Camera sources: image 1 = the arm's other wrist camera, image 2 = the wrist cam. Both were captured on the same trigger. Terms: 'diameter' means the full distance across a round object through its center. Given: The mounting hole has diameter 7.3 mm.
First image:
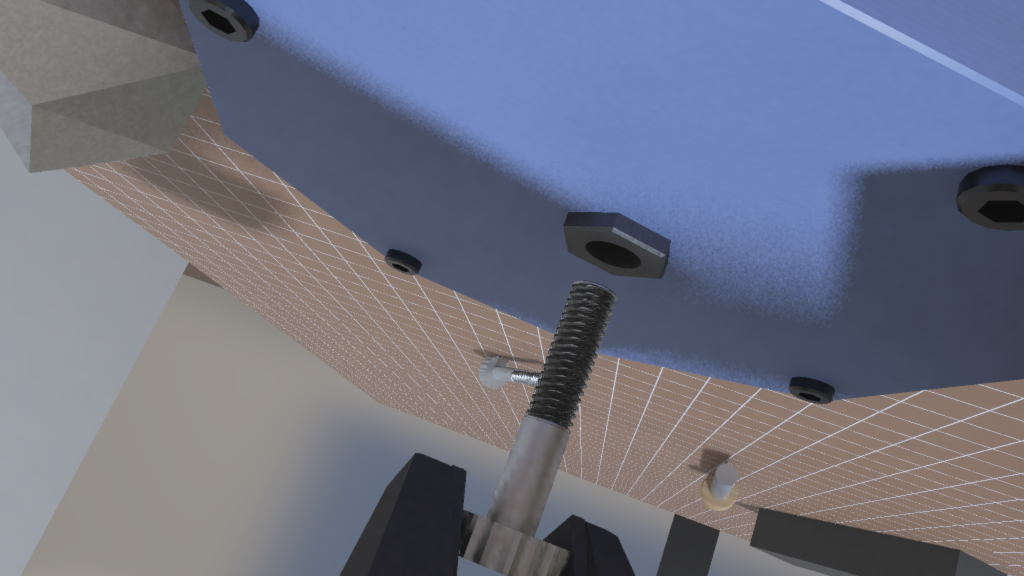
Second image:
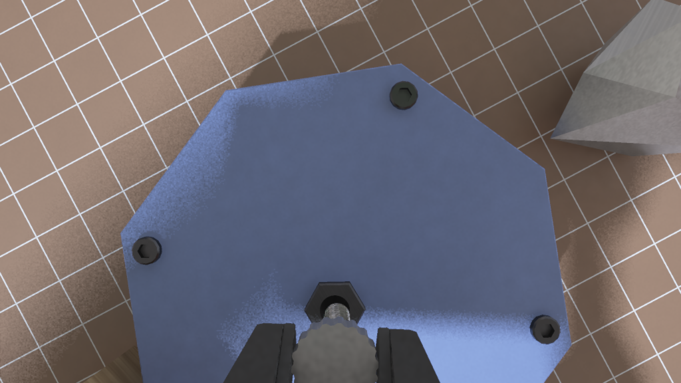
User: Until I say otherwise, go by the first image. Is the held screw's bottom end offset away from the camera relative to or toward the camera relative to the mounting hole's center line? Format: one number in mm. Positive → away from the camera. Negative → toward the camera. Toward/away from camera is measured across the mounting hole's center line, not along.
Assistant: 0

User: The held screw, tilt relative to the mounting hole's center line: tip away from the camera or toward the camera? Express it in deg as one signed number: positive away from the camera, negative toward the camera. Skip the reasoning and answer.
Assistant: 0

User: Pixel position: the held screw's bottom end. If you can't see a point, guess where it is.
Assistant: (595, 290)

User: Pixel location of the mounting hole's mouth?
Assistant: (612, 255)

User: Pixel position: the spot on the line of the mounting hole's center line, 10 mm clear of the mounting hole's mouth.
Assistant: (587, 327)

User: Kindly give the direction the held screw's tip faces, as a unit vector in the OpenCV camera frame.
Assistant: [0.35, -0.89, 0.28]

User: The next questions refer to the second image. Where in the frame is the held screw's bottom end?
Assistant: (337, 315)

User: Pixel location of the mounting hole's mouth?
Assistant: (334, 310)

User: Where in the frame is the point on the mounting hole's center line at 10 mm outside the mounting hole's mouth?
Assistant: (334, 321)

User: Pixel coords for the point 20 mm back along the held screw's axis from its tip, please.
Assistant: (335, 341)

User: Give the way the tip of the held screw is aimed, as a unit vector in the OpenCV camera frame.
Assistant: [0.00, 0.00, 1.00]

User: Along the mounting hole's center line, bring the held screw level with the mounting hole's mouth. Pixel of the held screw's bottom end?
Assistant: (337, 310)

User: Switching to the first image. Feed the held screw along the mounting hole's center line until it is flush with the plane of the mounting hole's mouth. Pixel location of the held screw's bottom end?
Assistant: (608, 252)
